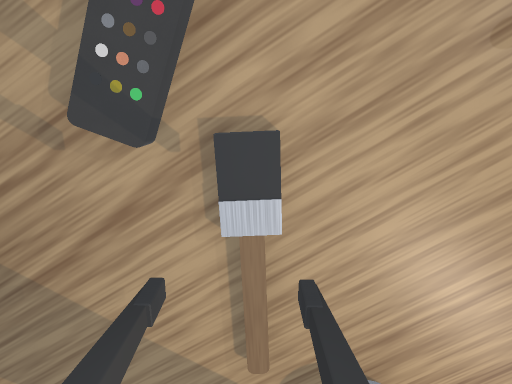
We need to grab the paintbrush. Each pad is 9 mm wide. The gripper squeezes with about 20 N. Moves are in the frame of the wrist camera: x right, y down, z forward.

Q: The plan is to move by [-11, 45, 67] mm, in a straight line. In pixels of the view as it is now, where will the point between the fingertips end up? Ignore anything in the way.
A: [224, 320]

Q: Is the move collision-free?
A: Yes
